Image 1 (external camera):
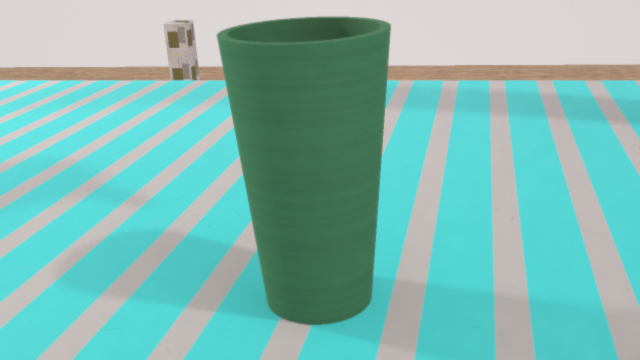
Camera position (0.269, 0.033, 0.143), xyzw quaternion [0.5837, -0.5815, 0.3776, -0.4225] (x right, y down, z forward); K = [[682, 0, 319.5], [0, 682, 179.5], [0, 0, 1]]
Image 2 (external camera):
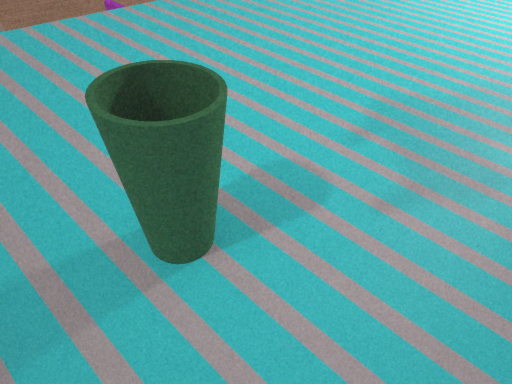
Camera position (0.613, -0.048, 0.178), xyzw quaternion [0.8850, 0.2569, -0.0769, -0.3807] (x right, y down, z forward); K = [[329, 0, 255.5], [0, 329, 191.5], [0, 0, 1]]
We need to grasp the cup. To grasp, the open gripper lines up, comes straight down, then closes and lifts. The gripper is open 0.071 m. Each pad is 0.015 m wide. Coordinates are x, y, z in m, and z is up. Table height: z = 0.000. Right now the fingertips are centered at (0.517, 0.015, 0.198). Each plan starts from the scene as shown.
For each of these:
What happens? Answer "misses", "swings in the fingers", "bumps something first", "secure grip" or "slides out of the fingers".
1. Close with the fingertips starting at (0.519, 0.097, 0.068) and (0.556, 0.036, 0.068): slides out of the fingers
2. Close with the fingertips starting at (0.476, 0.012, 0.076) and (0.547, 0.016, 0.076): slides out of the fingers
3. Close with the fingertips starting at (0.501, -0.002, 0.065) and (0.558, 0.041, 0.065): slides out of the fingers
